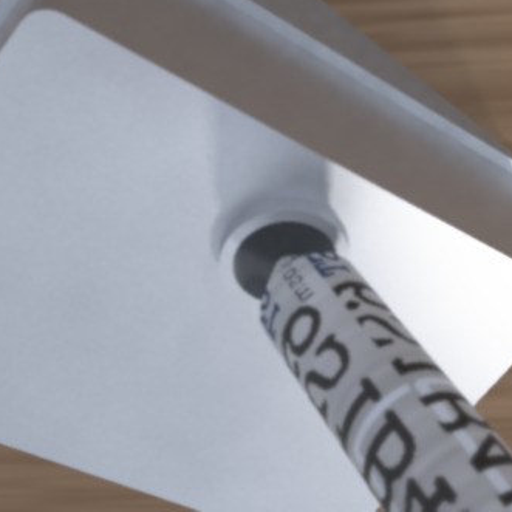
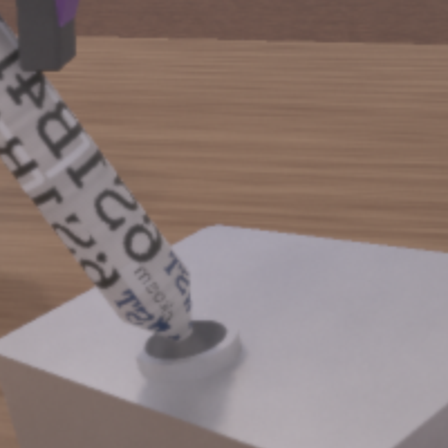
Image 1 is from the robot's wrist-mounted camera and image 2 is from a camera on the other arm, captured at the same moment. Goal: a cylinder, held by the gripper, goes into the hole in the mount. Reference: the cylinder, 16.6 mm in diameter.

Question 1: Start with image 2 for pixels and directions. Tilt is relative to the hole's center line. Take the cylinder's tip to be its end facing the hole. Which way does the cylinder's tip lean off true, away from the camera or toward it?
Toward

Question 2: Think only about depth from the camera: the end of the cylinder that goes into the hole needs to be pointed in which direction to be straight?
Away from the camera

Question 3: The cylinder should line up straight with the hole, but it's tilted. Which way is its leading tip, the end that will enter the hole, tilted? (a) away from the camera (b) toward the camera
b

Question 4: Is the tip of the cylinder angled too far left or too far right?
Too far right

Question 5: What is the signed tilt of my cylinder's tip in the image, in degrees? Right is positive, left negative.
21°
